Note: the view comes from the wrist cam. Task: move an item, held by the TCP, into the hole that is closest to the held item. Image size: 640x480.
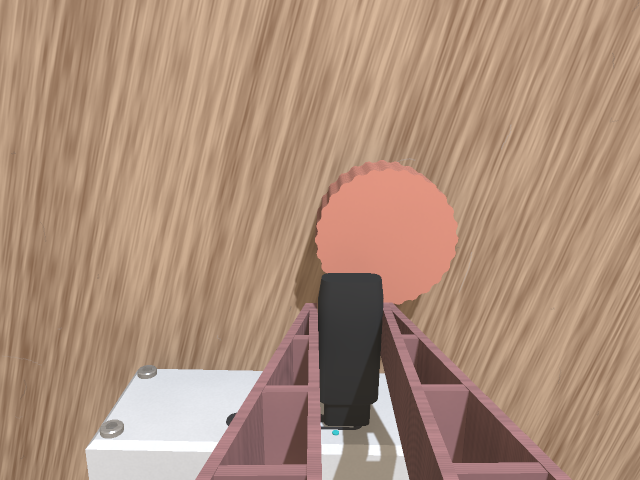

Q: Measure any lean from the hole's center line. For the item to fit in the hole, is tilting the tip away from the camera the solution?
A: No

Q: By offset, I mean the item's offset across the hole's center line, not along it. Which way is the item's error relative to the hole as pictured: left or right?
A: Right

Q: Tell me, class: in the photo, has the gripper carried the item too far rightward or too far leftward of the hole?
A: It has carried it too far rightward.

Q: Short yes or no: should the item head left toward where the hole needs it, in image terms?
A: Yes
